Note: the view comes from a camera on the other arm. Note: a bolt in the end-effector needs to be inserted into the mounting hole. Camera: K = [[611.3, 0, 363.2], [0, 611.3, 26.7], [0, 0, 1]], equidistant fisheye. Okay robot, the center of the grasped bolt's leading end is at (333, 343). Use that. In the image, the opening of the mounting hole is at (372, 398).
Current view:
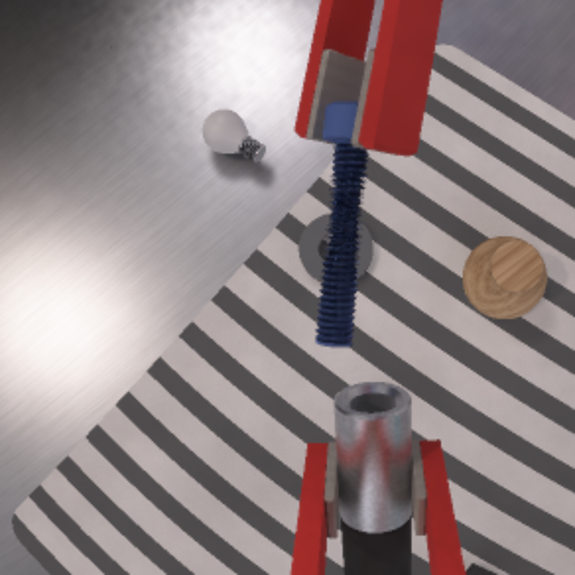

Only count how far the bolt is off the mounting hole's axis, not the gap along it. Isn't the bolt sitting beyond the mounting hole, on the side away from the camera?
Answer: Yes
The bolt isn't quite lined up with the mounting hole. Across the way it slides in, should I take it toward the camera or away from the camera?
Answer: toward
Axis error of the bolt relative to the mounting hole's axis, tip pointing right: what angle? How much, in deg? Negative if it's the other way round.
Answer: -7
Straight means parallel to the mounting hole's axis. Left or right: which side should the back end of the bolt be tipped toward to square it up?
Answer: Left
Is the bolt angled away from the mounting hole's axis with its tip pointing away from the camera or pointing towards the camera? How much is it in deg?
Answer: towards, 13 deg
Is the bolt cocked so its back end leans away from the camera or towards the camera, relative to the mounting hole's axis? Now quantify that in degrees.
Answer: away, 13 deg
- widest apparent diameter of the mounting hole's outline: 46 px
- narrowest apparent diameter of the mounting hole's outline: 22 px
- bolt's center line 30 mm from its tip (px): (350, 154)
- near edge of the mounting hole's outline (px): (373, 409)
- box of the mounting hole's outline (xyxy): [349, 387, 395, 409]
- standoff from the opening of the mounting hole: 7.5 mm
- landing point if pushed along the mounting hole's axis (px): (335, 384)
